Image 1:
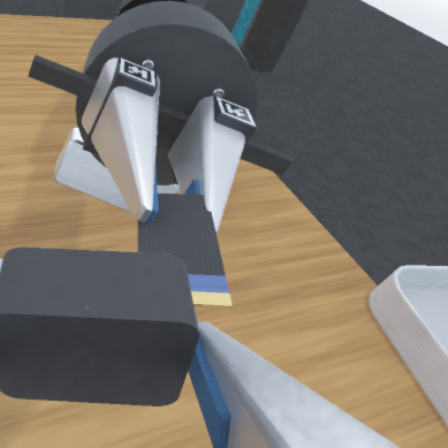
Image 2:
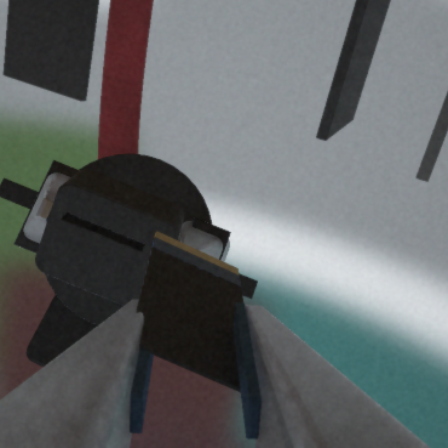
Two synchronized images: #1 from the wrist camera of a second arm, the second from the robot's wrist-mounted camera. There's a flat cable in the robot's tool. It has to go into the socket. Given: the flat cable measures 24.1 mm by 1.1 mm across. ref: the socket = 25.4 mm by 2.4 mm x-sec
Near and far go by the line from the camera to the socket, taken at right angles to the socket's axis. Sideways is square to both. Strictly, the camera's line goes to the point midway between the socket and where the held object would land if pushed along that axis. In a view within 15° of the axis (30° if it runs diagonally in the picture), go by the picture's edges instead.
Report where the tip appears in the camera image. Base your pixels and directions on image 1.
(184, 304)

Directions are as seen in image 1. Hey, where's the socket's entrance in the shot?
(81, 308)

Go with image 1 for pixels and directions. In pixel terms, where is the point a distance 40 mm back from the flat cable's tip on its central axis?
(173, 206)

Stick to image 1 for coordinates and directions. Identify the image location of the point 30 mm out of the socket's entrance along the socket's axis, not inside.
(85, 218)

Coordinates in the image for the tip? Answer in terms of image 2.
(196, 251)

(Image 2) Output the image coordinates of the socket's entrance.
(102, 231)

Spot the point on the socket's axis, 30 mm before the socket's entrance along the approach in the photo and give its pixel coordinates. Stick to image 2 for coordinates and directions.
(65, 282)

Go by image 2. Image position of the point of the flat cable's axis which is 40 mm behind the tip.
(195, 345)

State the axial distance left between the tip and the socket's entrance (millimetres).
9.7 mm

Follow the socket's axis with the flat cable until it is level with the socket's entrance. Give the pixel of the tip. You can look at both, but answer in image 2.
(199, 237)

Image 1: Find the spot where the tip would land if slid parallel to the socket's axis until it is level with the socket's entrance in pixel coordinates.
(190, 338)

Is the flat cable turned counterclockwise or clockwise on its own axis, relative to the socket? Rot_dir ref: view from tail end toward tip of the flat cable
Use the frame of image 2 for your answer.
clockwise

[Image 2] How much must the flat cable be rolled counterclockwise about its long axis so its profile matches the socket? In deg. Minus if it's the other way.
+4

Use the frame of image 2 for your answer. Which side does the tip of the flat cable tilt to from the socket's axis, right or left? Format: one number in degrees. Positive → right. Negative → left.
-4

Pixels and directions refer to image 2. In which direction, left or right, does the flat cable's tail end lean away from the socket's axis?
right

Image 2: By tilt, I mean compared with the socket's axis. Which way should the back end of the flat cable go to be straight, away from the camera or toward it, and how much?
Away from the camera, 2 degrees.

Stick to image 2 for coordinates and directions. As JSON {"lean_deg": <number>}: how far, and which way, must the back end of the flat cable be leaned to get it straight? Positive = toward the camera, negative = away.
{"lean_deg": -2}

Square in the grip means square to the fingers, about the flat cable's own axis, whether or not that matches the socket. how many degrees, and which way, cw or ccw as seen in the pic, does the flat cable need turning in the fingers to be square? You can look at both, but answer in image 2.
23° ccw
